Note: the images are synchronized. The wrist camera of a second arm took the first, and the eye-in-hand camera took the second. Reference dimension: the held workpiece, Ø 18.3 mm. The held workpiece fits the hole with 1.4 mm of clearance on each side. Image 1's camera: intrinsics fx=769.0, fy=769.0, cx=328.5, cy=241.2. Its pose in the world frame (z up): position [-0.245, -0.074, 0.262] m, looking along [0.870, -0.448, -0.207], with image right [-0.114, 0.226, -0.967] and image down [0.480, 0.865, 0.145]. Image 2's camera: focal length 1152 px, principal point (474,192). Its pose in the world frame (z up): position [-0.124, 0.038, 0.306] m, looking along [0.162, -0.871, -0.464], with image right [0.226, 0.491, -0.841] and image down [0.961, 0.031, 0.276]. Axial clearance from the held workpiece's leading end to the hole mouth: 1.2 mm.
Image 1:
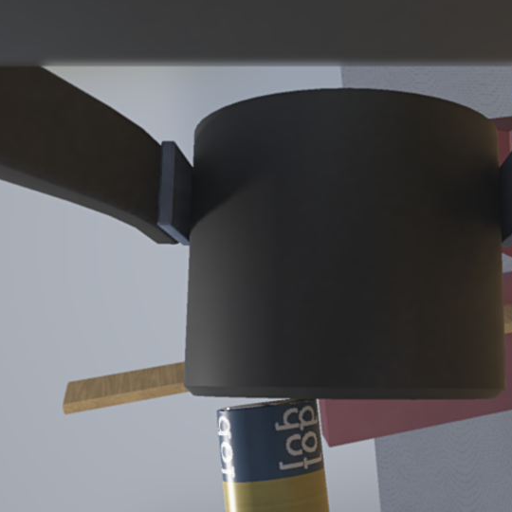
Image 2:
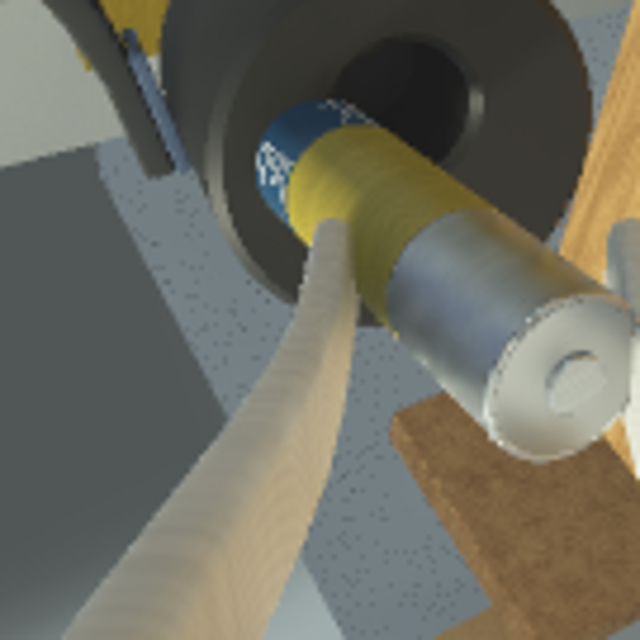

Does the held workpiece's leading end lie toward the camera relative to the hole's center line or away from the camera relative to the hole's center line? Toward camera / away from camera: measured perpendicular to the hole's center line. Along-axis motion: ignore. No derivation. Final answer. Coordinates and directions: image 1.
Away
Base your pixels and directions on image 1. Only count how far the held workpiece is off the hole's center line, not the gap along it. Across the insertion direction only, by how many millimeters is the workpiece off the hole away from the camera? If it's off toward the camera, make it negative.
+1 mm
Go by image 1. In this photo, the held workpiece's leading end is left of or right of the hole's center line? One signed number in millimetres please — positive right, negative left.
-14
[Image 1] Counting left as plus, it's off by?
14 mm
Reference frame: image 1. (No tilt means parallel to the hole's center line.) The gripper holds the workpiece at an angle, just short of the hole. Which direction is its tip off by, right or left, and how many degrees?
Left, 7 degrees
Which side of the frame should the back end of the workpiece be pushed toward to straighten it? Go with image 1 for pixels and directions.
Left
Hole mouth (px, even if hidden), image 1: (345,396)
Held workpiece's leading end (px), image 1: (266,402)
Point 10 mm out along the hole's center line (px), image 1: (345,453)
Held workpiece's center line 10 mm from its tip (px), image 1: (272,459)
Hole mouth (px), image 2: (405,114)
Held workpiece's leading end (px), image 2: (316,160)
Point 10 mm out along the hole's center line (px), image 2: (428,138)
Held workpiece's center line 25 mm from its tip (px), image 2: (392,225)
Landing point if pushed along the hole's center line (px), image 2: (314,157)
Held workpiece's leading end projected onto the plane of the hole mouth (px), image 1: (266,396)
